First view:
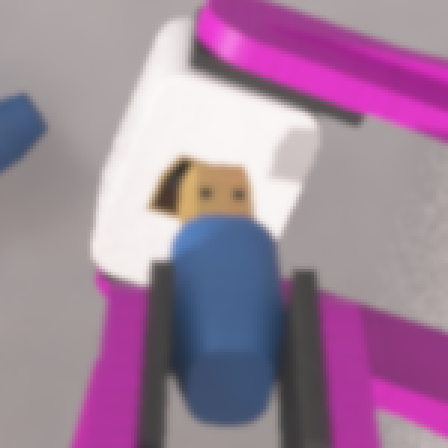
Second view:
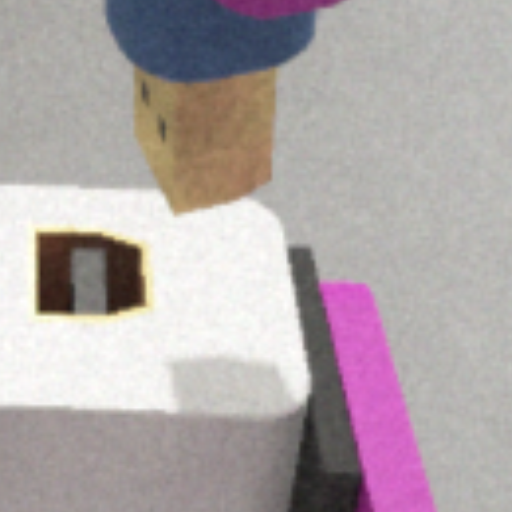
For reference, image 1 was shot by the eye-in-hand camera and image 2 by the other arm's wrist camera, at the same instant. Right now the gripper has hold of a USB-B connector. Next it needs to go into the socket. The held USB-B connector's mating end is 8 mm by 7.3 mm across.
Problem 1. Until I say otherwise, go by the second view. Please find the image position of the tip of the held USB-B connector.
[204, 165]

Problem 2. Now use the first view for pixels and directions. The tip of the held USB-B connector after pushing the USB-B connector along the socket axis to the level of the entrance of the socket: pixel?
[216, 143]

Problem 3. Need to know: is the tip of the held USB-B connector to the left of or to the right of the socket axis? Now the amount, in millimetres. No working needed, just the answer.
right, 3 mm

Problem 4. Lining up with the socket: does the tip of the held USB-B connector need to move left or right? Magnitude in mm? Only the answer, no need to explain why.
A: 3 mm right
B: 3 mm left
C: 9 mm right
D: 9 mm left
B

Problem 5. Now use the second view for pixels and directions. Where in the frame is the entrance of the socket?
[90, 273]

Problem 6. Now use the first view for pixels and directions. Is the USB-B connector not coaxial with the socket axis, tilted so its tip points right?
no

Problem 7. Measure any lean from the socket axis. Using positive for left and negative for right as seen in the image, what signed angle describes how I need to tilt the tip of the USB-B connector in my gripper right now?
-2°

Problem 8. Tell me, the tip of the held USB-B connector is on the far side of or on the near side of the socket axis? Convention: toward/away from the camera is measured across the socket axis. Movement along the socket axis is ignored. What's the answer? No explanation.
near side

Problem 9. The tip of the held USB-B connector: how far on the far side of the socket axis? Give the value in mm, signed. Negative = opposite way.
-6

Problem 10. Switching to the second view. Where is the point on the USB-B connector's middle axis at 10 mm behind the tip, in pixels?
[208, 48]

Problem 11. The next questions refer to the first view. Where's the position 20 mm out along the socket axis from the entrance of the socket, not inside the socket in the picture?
[193, 294]

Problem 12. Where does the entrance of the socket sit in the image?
[194, 191]

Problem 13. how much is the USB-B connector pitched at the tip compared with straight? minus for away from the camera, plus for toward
+6°

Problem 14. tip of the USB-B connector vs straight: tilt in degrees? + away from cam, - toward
-6°

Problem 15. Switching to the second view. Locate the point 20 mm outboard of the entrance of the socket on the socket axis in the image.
[114, 34]

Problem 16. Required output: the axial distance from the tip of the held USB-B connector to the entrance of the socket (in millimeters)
10 mm

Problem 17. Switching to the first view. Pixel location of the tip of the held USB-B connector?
[216, 188]

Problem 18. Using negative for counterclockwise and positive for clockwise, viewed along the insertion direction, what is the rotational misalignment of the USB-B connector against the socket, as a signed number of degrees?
-16°

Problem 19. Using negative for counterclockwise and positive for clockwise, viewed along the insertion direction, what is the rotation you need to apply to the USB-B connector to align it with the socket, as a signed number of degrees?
+16°

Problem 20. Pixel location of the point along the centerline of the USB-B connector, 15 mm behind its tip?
[222, 281]

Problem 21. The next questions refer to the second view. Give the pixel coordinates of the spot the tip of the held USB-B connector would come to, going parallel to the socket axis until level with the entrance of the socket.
[189, 279]
